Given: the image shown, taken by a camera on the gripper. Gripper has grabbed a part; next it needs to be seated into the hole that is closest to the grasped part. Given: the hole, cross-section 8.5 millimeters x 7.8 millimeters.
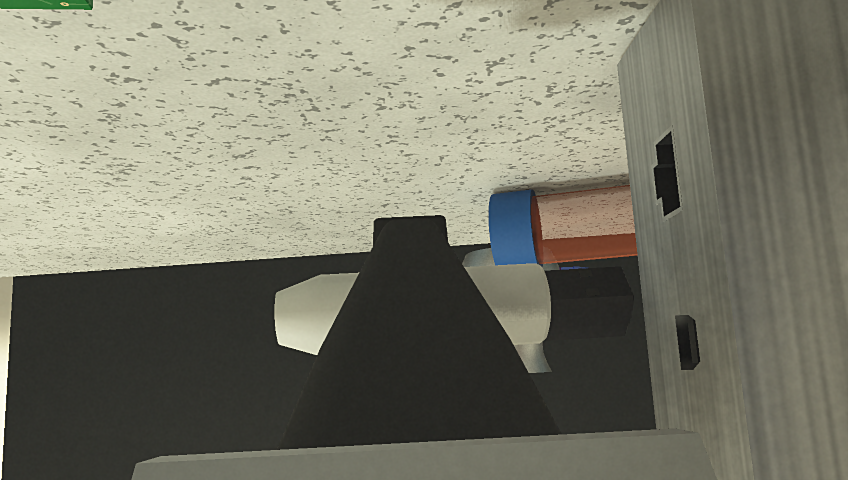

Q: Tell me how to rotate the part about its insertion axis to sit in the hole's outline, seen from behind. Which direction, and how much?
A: Clockwise, 36 degrees
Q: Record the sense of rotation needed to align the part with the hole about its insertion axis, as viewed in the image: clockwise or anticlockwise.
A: clockwise
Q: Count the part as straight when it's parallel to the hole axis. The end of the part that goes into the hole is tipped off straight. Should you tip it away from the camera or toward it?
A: toward
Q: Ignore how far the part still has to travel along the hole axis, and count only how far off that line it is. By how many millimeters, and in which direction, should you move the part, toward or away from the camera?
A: 5.8 mm away from the camera
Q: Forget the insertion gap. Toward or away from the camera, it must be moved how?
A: Away from the camera
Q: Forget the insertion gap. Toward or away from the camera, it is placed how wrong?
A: Too much toward the camera
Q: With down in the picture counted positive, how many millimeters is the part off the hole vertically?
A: -6.8 mm
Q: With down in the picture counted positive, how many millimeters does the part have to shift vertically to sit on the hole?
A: 6.8 mm
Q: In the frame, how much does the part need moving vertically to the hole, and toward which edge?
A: 6.8 mm, toward the bottom edge
